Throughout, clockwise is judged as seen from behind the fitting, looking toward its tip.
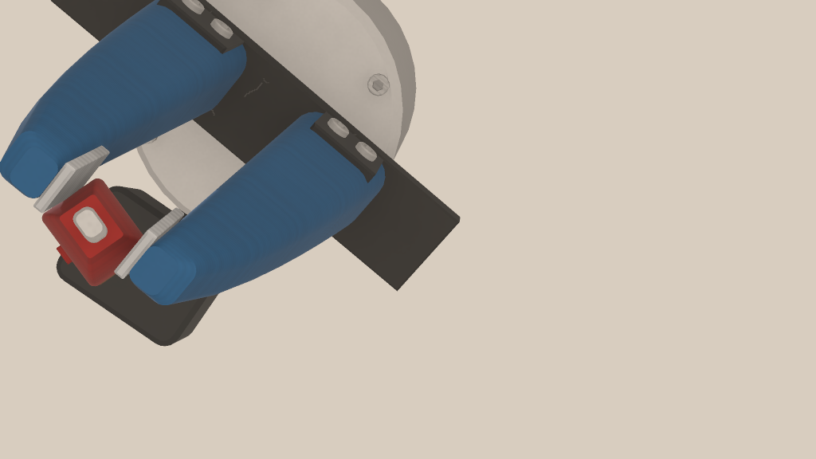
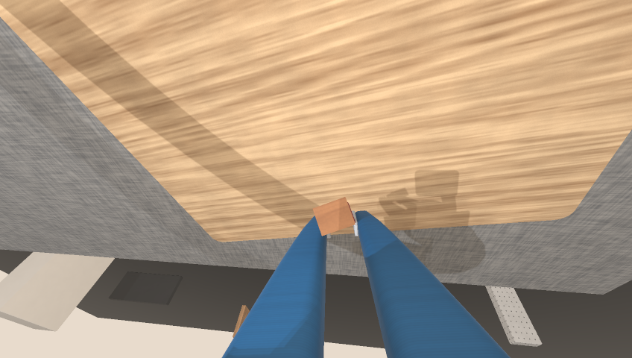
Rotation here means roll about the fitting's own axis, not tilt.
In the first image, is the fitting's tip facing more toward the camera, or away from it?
toward

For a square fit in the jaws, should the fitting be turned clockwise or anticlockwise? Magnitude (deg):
clockwise, 14°

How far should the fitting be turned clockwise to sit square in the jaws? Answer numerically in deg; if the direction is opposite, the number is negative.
14
